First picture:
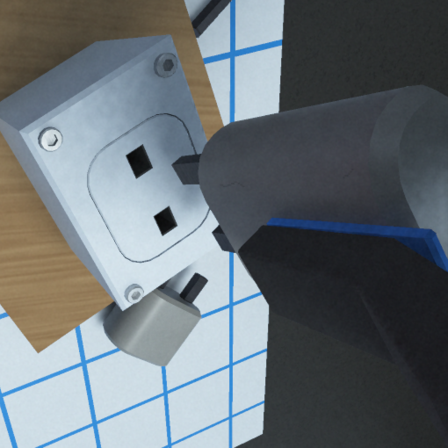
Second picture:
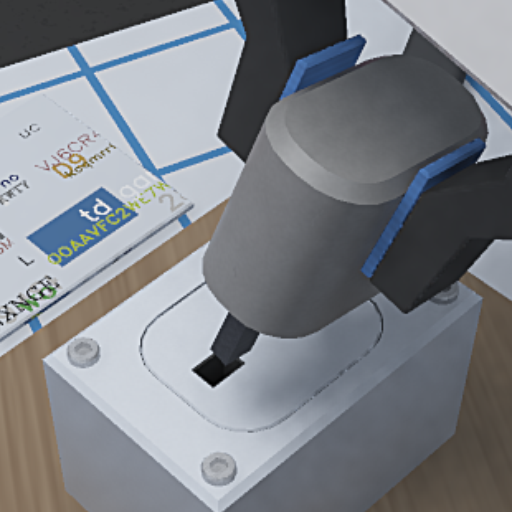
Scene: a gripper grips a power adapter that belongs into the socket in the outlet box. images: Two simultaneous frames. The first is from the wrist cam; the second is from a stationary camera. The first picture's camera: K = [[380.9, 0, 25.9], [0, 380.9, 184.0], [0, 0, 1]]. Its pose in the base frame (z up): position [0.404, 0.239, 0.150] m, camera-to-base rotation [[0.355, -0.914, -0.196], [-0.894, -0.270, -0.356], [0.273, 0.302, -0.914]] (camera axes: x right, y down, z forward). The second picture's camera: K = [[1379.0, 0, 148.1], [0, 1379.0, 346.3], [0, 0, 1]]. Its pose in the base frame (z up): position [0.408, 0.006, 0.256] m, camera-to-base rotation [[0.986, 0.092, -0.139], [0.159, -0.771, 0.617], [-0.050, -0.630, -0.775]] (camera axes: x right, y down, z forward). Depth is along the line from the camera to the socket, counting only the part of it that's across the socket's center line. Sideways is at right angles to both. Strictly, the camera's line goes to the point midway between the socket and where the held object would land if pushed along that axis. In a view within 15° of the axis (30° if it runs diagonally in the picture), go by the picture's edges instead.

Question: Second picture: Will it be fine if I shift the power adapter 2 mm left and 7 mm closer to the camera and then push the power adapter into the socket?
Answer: Not yet. That move goes the wrong way. Tilt the power adapter's back end 18 deg left, pivoting on its tip. Move the power adapter 2 mm left and 7 mm farther from the camera. Then guide it straight in.
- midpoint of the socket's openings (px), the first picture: (153, 192)
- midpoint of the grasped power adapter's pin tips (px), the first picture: (200, 204)
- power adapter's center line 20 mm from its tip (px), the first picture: (270, 207)
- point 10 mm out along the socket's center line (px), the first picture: (175, 204)
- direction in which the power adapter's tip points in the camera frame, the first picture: [-0.32, 0.01, 0.95]
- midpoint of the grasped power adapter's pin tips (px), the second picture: (272, 326)
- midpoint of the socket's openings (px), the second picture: (261, 333)
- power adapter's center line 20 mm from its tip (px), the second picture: (313, 249)
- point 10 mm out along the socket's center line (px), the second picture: (262, 297)
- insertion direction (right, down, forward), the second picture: [0.05, 0.63, 0.77]
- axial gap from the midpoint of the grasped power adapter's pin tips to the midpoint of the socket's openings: 11 mm
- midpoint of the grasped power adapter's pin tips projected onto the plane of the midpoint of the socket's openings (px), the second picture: (271, 364)
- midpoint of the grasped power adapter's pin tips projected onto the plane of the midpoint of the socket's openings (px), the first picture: (175, 191)
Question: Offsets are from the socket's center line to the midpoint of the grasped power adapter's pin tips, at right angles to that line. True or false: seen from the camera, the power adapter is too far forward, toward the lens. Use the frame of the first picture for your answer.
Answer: False
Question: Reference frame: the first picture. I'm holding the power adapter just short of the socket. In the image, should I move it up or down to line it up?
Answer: down
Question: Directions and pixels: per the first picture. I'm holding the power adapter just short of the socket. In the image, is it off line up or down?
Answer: up
